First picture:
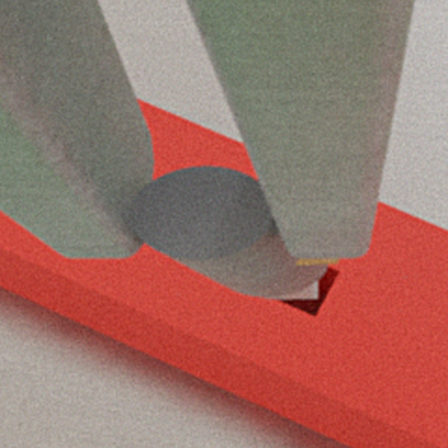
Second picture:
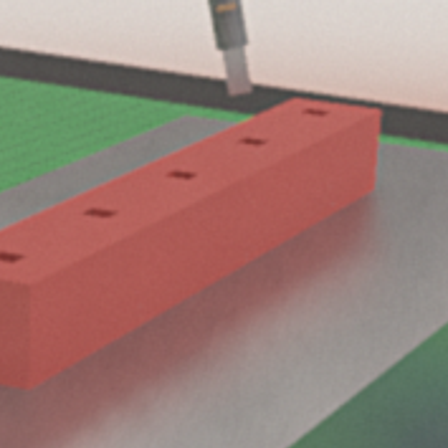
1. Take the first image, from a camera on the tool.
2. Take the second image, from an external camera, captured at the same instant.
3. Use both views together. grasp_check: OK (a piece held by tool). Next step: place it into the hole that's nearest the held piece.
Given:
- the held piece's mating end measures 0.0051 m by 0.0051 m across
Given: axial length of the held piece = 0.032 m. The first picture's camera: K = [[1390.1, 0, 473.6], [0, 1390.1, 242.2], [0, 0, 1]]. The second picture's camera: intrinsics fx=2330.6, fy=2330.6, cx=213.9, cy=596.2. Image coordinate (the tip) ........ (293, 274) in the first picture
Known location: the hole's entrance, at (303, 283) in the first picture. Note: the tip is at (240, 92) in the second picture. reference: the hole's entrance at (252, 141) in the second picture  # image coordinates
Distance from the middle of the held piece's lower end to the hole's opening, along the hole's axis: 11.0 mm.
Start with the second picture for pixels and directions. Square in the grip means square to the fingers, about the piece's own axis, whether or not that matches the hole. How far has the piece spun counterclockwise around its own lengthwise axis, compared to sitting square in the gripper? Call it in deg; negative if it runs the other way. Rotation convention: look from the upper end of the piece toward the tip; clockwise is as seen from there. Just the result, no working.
1
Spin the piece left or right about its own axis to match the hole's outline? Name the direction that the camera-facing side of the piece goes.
left
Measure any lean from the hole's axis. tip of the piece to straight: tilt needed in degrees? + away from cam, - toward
+5°
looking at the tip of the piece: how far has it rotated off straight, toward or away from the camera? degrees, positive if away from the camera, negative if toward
-5°
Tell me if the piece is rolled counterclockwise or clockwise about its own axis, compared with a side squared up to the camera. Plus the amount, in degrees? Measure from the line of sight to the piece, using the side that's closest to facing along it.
Can't tell exactly from this view: probably between 31 degrees clockwise and 21 degrees counterclockwise. I'd look again from closer, or from another side.
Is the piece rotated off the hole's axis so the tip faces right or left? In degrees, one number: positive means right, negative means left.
13
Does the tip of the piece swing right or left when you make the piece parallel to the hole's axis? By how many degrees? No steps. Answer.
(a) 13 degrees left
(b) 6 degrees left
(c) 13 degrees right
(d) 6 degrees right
a
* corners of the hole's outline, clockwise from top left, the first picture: (292, 250), (340, 271), (315, 317), (267, 296)
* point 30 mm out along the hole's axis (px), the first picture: (265, 160)
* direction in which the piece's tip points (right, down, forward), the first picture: [0.09, 0.17, 0.98]
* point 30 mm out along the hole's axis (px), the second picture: (259, 6)
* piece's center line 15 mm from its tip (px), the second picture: (228, 24)
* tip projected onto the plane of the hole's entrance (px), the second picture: (238, 141)
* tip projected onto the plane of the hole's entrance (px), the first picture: (305, 311)
